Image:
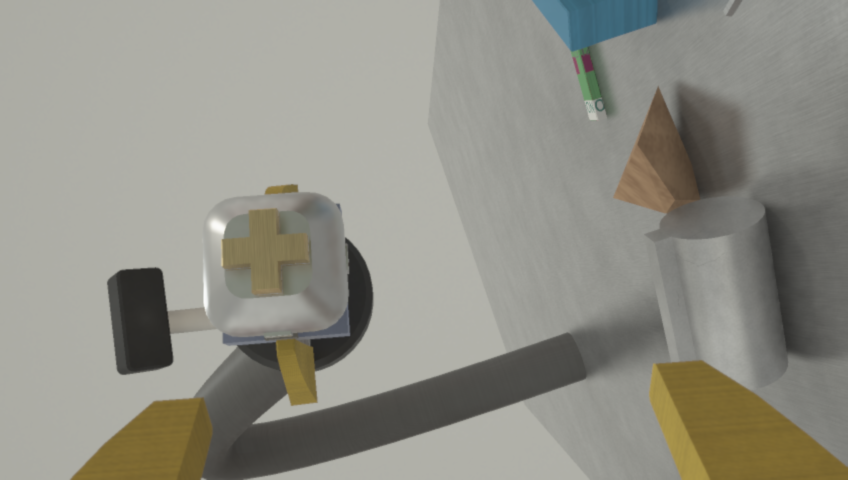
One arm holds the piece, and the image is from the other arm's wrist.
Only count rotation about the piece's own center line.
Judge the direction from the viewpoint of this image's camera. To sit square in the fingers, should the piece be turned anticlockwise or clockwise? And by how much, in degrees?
anticlockwise, 2 deg

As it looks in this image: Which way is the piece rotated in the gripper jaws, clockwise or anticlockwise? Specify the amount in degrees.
clockwise, 2 deg

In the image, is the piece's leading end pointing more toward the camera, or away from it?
toward
